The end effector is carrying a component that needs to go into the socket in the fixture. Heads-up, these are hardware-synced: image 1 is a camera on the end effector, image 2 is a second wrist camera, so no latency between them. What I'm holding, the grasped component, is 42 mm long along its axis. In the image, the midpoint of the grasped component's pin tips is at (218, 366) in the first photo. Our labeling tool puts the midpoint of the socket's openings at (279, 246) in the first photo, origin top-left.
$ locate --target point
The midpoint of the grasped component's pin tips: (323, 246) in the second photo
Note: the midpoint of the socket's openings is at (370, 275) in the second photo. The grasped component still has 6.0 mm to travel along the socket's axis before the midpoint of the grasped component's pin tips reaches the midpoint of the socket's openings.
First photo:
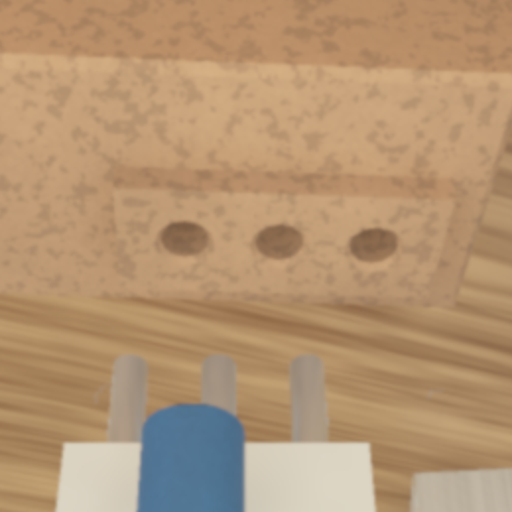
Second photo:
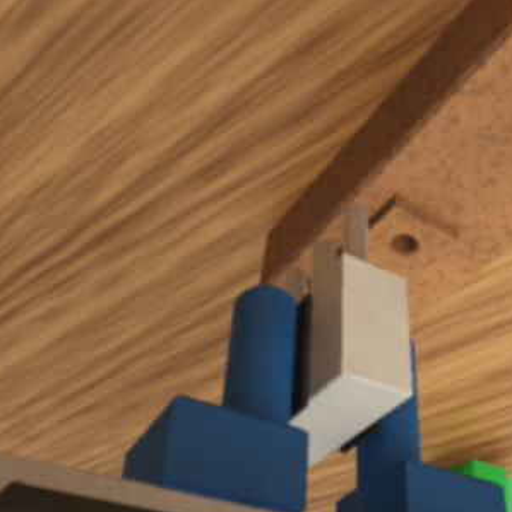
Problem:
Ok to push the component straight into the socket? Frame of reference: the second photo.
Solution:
No. Tilt the component's rear end 2° left, pivoting on its leading end. Roll it 2° clockwise, as seen from its rear end. Move the component 10.4 mm right and 14.9 mm farther from the camera. Then slide it straight in.
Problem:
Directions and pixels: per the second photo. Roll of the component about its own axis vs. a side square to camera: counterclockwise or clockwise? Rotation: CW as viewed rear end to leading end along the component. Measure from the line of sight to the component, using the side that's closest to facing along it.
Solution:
clockwise
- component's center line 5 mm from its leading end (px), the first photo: (218, 393)
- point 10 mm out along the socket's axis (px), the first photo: (281, 305)
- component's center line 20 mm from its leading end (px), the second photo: (321, 325)
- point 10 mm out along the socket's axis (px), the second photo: (368, 309)
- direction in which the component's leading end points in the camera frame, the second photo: [0.00, -0.82, 0.58]
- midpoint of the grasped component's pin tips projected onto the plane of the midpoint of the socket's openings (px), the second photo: (325, 225)
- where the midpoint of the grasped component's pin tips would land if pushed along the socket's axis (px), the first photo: (219, 332)
